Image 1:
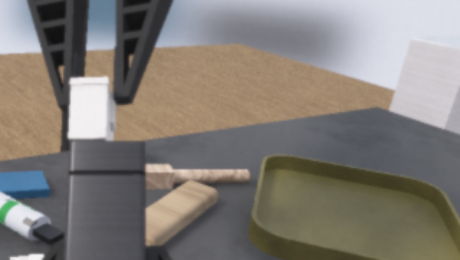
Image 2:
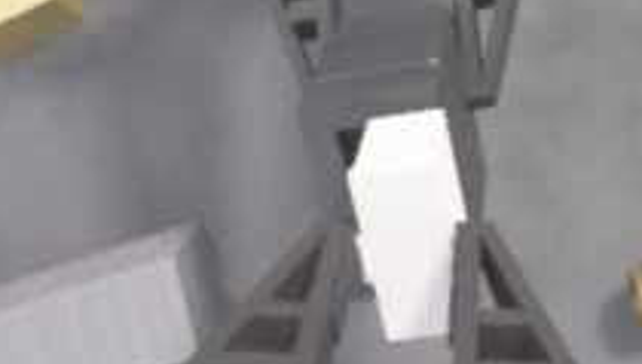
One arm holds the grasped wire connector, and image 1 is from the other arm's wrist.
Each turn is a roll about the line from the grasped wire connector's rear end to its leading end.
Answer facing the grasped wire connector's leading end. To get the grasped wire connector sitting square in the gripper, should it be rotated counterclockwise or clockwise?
counterclockwise

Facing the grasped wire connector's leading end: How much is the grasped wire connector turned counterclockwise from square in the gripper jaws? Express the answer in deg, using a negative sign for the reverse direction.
-11

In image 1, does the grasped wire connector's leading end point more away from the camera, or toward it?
toward

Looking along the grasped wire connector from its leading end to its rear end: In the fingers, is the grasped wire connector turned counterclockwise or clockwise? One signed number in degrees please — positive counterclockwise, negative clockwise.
-11
